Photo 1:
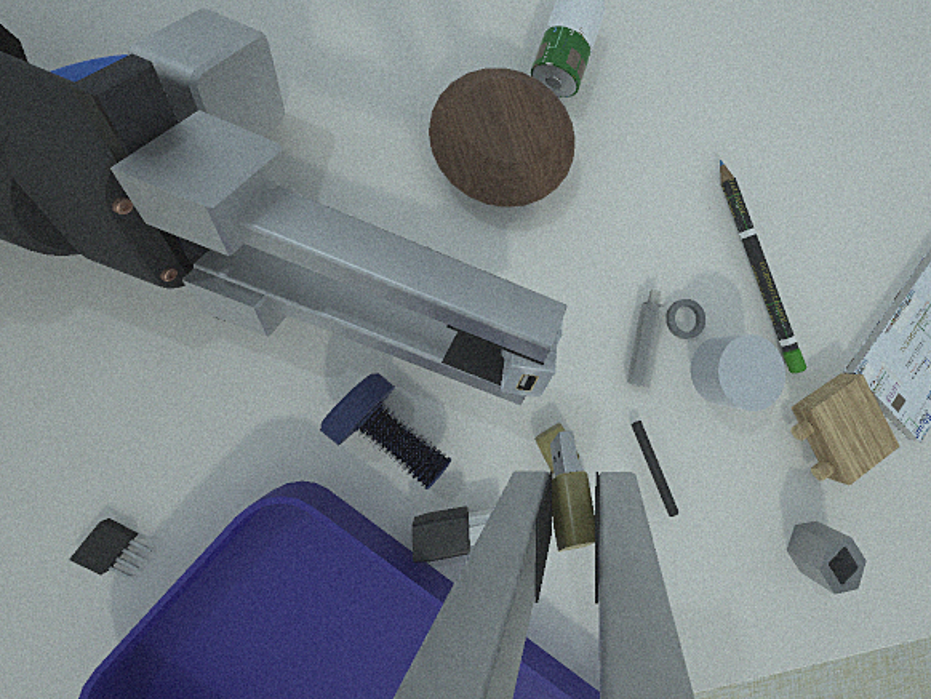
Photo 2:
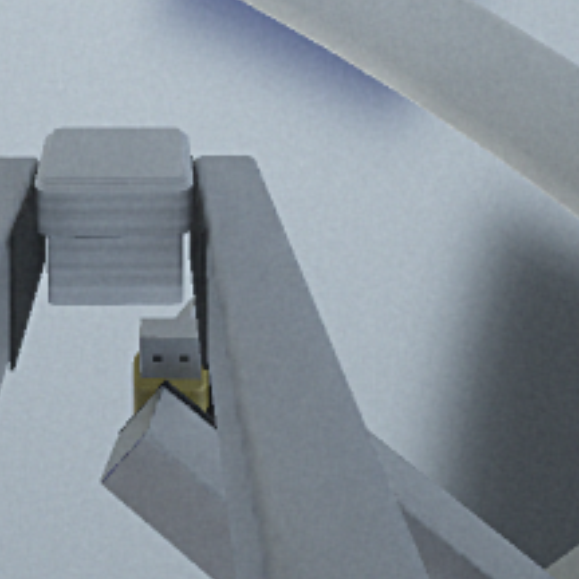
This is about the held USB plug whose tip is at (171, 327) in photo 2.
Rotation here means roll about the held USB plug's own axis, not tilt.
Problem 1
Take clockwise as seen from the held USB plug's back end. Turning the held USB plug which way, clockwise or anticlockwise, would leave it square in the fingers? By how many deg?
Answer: anticlockwise, 17 degrees

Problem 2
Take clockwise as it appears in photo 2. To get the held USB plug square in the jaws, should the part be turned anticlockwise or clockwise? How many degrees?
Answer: clockwise, 17 degrees

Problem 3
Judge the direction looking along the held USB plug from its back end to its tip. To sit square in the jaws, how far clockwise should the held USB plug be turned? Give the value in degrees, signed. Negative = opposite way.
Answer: -17
